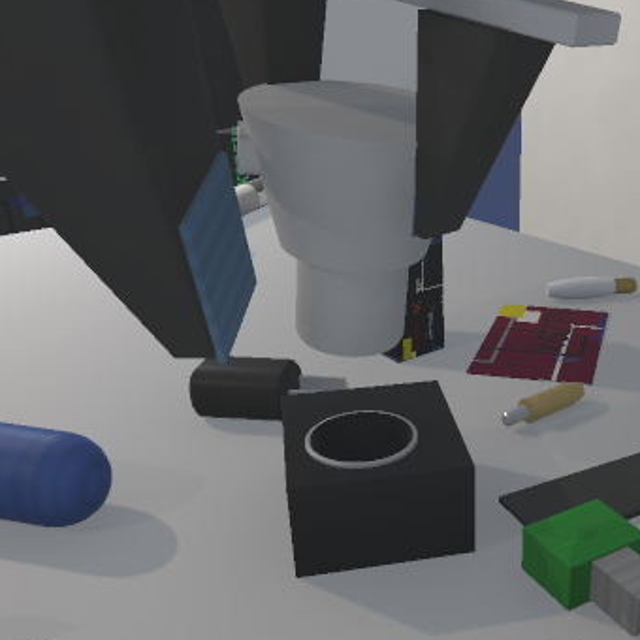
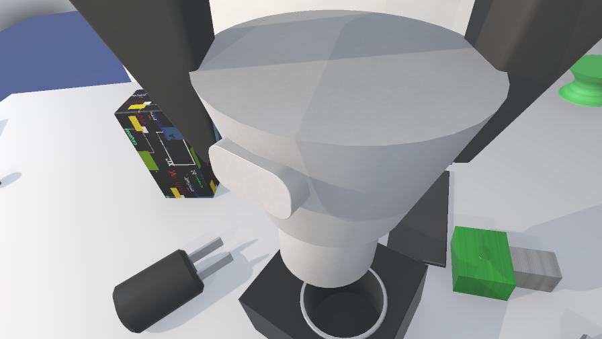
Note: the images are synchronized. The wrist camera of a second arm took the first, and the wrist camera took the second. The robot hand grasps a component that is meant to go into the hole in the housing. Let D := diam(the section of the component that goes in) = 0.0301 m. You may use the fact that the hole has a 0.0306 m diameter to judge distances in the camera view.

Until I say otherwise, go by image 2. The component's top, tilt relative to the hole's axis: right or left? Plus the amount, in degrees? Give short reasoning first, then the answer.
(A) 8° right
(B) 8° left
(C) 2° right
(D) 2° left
Tip at [326, 246]
50 mm back along its center line: [338, 111]
If it were straight, that would be at [306, 115]
The difference has a component of 32.4 px right
At about 4.57 px/mm, that's 32.4 / 4.57 = 7.1 mm
Its top leans asin(7.1 / 50) = 8° that way, so its tip points left
Answer: A
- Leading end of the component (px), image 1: [350, 332]
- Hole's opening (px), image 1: [361, 435]
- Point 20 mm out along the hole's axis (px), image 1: [357, 374]
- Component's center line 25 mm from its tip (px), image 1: [353, 250]
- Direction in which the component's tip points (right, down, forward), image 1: [-0.13, 0.86, 0.50]
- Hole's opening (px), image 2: [342, 295]
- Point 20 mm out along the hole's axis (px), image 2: [339, 268]
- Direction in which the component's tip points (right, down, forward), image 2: [0.00, 0.75, 0.66]
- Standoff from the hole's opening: 31.9 mm
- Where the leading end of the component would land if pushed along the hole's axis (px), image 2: [333, 293]
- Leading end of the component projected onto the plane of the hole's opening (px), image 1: [357, 431]
